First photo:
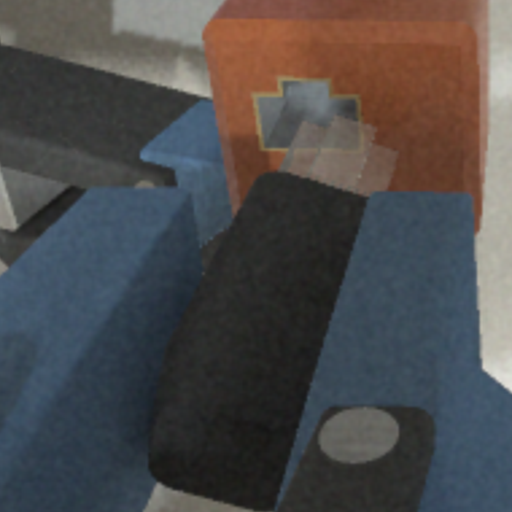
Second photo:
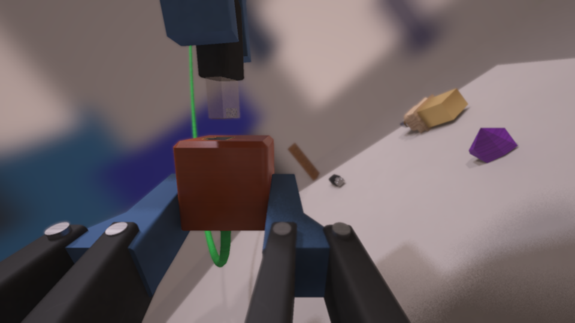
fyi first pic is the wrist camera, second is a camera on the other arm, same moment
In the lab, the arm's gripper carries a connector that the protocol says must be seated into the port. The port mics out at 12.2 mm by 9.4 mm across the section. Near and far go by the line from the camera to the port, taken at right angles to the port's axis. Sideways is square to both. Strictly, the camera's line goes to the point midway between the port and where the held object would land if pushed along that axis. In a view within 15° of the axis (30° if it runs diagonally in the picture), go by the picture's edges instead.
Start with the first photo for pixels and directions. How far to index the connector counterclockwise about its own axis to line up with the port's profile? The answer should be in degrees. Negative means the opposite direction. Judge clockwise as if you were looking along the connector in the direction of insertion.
+18.5
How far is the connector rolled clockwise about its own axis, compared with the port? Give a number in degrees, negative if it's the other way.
+18.5
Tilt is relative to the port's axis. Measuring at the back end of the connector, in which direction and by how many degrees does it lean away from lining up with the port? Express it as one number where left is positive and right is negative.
+1.9°
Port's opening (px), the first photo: (309, 123)
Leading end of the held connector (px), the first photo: (344, 158)
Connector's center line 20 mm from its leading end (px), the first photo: (304, 260)
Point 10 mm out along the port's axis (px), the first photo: (292, 164)
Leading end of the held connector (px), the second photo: (225, 118)
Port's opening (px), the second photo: (220, 138)
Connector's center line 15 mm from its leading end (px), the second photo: (222, 78)
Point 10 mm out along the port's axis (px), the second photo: (219, 111)
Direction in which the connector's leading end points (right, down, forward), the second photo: [0.00, 0.97, 0.22]
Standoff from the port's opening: 7.5 mm
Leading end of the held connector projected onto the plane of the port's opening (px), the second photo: (226, 137)
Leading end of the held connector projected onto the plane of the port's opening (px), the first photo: (354, 127)
